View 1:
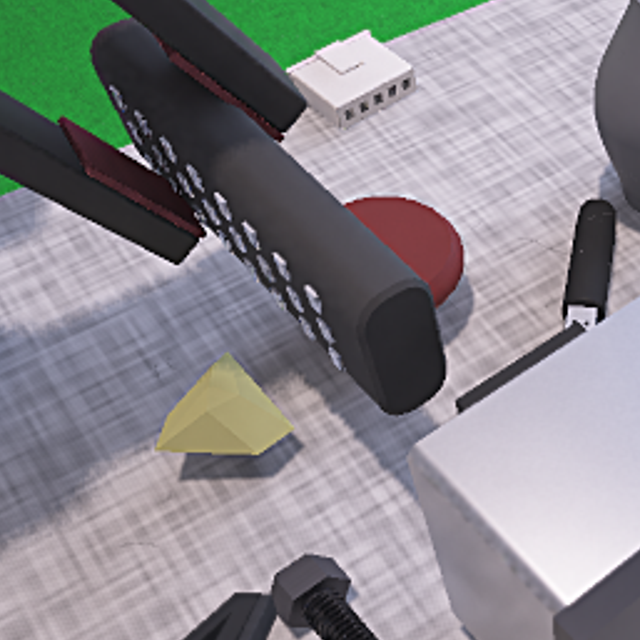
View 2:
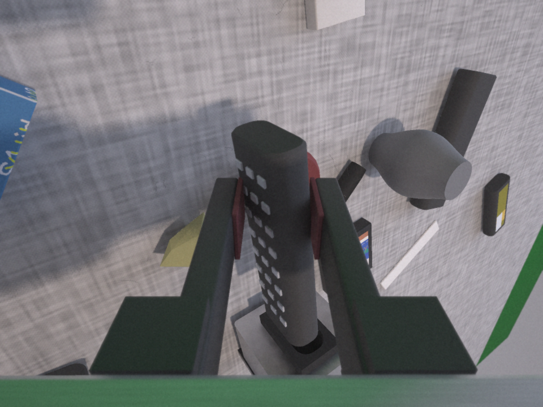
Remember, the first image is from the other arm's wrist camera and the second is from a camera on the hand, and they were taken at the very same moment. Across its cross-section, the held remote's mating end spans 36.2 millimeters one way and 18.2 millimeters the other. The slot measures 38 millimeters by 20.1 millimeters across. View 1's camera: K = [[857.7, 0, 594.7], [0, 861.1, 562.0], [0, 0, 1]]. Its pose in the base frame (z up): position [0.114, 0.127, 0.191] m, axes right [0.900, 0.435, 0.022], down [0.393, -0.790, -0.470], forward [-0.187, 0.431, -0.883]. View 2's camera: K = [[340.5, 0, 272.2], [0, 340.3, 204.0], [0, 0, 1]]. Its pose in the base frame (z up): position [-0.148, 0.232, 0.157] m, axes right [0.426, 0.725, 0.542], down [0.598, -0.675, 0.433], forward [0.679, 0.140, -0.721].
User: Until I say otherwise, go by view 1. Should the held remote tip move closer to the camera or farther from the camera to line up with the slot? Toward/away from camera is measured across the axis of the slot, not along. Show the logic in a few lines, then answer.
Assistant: View 1: tip at (408,355), slot at (524,435)
View 2: tip at (290,320), slot at (297,328)
Let g be the gap along the axis, d the offset away from view 1's camera, and s the offset downward in view 1
s ≈ 5.1 mm
In view 1 it looks 28.8 mm out along the axis: 0.87 g - 0.49 d + 0.01 s = 28.8
In view 2 it looks 4.6 mm out along the axis: 0.57 g + 0.81 d - 0.12 s = 4.6
Solving: g = 26.3 mm, d = -12.0 mm
=> farther
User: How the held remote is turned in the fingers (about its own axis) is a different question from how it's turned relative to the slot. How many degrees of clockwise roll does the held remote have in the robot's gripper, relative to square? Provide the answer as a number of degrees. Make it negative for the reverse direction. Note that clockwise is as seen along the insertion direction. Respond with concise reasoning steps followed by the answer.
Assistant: Across its tip, its midline runs from (377,374) to (438,336)
Square in the fingers, that would run from (386,384) to (431,324)
So it's rolled about 32° counterclockwise
=> -32
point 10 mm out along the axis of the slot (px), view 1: (495,406)
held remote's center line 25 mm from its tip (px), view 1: (341,288)
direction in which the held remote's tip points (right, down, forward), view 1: [0.66, 0.67, -0.34]
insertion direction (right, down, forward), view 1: [0.66, 0.67, -0.34]
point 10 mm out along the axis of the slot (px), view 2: (296,318)
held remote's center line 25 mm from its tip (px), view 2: (287,291)
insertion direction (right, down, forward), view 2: [0.11, 0.81, 0.57]
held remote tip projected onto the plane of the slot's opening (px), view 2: (294,346)
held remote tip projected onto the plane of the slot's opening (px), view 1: (486,432)
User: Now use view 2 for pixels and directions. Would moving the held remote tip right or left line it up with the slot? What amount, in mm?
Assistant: 3.5 mm right
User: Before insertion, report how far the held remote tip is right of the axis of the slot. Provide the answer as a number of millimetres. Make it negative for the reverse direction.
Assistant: -3.5
